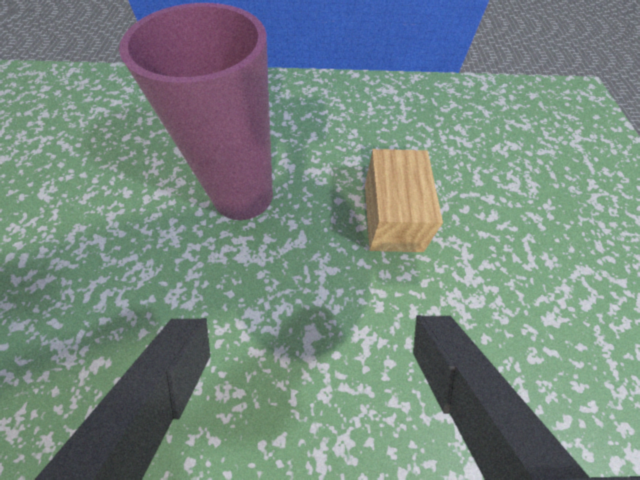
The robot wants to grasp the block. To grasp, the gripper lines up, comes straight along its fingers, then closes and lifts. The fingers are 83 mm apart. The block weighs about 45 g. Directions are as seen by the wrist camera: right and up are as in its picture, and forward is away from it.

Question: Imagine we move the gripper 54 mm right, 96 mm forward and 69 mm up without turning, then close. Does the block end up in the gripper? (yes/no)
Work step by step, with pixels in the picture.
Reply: Open fingertips: [333, 197] and [450, 196]
Their height above the table: 9 mm
Way in: clear.
The fingers overlap it by 47 mm from their tips.
Width at the pads: 36 mm
Once gripped, the pads press on it head-on.
Weight: about 45 g
Center of mass: [398, 201]
The pads can hold that.
Answer: yes

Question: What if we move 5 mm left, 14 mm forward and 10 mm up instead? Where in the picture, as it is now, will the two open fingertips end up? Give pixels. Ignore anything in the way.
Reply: [208, 304] and [393, 302]

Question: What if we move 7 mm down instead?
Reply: [209, 353] and [414, 350]

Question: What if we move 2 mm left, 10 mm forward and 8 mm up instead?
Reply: [211, 311] and [402, 308]

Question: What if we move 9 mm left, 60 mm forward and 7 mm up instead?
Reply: [230, 294] and [369, 292]
